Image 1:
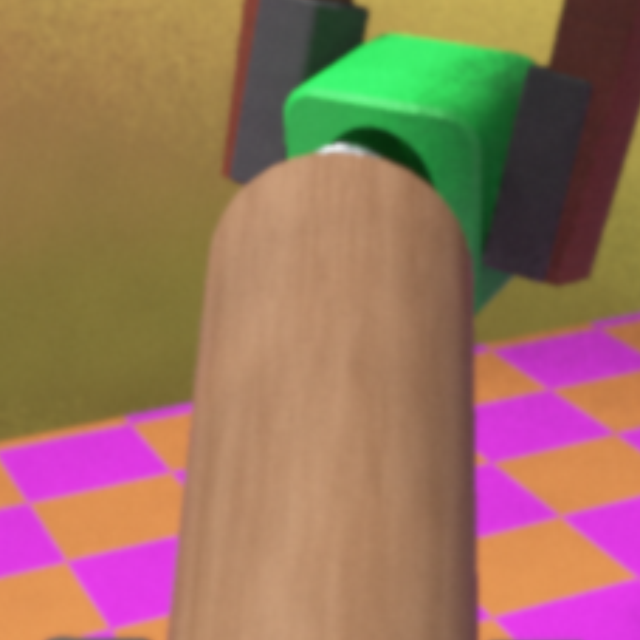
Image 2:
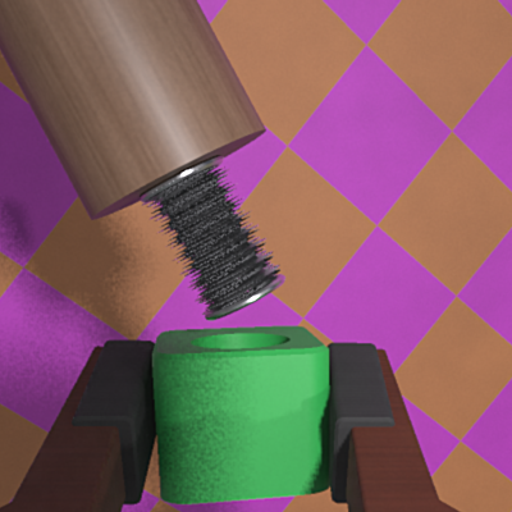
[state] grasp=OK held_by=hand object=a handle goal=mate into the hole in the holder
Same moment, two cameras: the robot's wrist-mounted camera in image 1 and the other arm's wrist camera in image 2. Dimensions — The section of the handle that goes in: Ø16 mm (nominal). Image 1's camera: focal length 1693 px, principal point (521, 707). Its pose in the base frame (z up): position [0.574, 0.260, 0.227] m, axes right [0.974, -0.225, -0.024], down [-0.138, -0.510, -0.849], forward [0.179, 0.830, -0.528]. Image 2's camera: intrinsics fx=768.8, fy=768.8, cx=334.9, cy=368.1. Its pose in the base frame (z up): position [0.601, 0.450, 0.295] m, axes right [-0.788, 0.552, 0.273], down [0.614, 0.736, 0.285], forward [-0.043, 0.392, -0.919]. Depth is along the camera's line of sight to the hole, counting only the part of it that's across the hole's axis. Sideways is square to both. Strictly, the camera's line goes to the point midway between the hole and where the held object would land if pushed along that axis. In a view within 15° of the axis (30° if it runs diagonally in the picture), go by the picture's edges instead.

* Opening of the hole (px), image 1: (378, 190)
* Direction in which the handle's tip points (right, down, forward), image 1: [-0.06, -0.64, 0.76]
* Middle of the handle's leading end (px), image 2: (246, 300)
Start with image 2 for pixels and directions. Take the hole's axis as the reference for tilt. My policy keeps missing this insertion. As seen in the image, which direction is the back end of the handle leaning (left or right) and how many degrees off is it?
Left, 26.1 degrees
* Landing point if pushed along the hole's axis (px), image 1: (369, 181)
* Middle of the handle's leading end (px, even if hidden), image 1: (345, 200)
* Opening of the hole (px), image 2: (240, 340)
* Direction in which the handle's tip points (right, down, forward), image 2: [0.45, 0.86, 0.24]
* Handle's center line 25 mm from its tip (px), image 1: (341, 287)
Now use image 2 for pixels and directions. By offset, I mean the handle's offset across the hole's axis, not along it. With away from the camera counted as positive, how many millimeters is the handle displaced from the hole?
-1.0 mm
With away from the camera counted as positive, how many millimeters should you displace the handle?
1.0 mm
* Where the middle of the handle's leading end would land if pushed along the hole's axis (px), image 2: (248, 341)
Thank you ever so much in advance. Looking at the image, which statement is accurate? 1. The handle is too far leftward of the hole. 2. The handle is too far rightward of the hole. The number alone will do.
2
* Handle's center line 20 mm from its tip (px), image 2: (189, 193)
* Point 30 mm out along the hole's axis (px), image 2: (234, 162)
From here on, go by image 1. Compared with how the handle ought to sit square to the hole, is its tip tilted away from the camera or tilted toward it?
Away from the camera
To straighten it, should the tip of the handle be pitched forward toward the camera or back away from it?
The tip should be pitched forward toward the camera.
